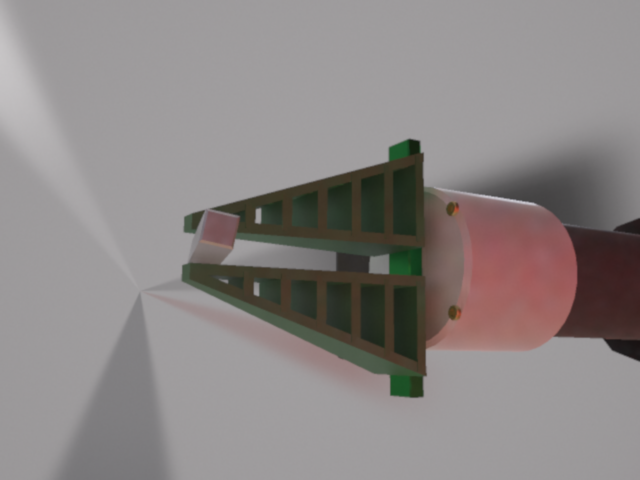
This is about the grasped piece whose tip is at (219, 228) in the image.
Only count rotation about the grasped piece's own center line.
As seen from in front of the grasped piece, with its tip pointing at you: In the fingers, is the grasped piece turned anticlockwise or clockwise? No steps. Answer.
clockwise
